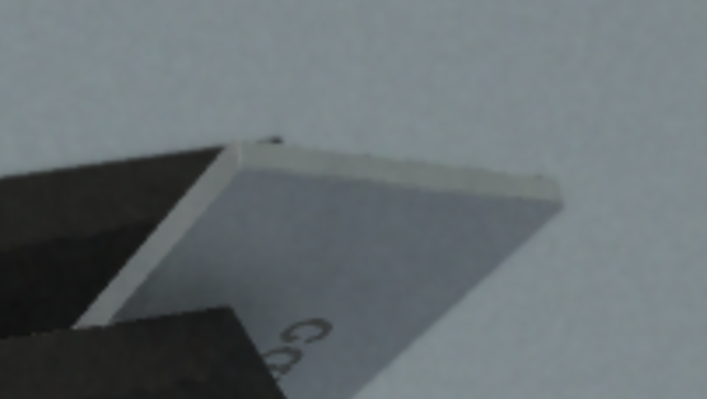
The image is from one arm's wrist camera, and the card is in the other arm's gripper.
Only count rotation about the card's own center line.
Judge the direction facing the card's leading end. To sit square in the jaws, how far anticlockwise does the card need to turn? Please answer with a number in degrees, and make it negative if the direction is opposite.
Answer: -28
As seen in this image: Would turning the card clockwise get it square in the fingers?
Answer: yes
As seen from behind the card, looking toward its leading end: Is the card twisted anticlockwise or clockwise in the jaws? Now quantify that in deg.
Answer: 28° clockwise
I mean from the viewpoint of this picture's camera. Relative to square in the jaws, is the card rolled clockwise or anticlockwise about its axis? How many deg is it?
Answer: 28° anticlockwise
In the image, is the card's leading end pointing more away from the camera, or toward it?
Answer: toward
